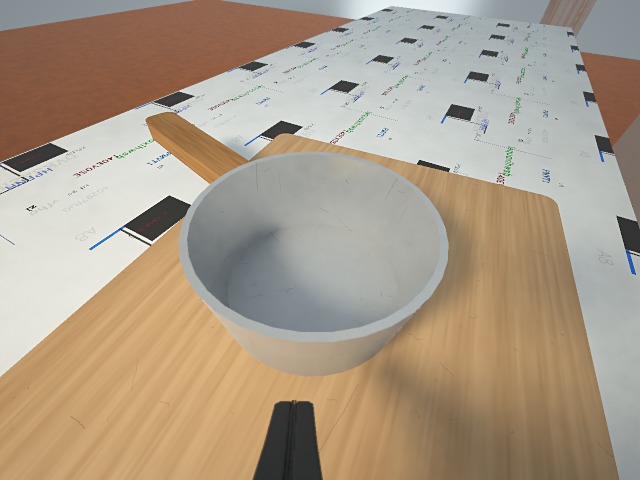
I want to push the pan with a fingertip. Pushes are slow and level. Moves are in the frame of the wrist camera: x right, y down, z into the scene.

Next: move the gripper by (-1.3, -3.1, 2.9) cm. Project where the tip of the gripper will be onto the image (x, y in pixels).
(268, 287)

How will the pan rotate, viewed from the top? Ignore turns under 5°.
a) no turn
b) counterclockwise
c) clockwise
c

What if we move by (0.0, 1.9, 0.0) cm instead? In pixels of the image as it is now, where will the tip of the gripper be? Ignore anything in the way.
(294, 468)

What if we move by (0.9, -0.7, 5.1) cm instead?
(323, 332)

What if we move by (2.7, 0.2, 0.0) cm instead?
(384, 413)

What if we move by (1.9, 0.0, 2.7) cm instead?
(347, 367)
